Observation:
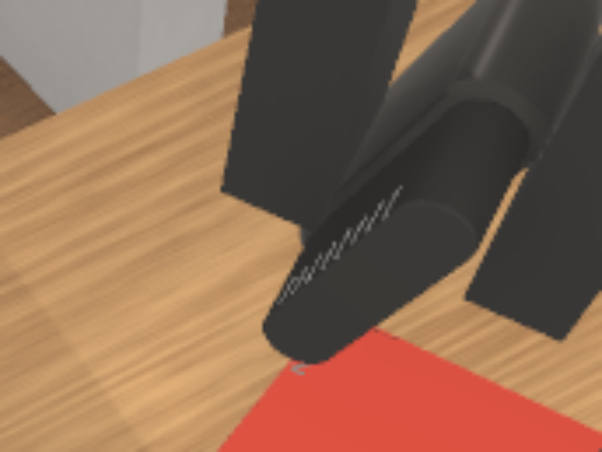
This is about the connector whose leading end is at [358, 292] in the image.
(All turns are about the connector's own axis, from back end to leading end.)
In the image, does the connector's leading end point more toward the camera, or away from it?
toward

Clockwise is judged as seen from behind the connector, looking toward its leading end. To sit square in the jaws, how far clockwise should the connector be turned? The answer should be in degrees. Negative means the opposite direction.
19
